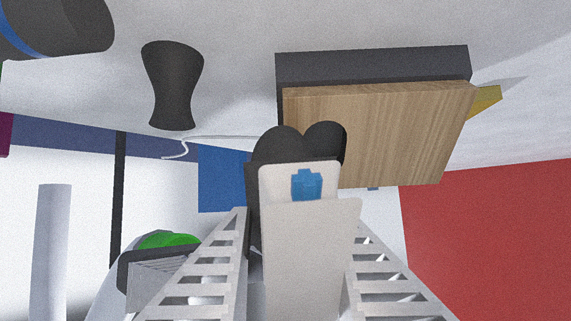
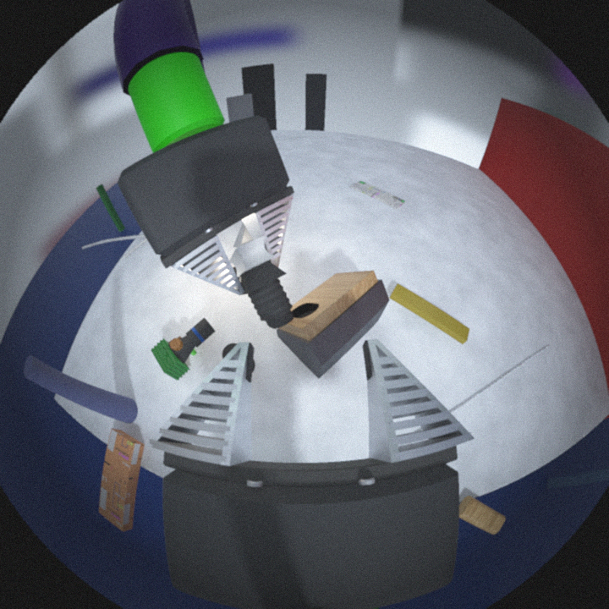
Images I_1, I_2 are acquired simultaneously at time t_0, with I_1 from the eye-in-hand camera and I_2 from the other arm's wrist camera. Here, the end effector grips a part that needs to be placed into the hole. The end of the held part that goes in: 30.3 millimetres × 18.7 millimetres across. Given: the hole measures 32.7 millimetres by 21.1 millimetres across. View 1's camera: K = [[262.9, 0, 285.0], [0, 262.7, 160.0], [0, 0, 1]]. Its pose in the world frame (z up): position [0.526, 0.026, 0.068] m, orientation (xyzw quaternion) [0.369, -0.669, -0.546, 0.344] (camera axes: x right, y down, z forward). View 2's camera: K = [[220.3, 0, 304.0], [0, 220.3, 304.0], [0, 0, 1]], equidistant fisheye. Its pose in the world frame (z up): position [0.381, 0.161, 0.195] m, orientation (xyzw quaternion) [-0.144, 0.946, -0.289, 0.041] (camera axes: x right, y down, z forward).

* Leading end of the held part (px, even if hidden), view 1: [278, 156]
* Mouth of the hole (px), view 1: [323, 150]
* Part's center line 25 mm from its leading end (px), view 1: [286, 190]
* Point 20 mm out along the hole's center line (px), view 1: [331, 178]
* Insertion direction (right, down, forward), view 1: [-0.05, -0.60, 0.80]
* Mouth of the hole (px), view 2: [303, 310]
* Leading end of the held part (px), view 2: [280, 322]
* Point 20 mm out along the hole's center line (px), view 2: [291, 289]
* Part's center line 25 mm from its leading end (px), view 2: [266, 293]
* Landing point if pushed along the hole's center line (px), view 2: [283, 325]
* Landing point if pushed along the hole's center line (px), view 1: [278, 152]

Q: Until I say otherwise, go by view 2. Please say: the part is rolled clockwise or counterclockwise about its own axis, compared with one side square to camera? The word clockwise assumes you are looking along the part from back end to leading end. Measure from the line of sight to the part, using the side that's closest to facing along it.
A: Counterclockwise

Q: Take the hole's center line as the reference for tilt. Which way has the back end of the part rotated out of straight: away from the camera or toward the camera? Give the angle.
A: Away from the camera, 6°

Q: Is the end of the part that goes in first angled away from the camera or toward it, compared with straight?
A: toward

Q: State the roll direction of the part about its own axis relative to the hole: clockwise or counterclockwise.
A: Clockwise

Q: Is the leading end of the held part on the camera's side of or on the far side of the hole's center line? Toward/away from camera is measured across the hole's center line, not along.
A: Camera's side

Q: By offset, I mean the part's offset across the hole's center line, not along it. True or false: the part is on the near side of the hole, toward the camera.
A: True

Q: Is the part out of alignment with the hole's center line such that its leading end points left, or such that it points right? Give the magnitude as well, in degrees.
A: 4° left

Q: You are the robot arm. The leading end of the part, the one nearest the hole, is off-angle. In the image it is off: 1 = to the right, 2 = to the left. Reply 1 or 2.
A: 2
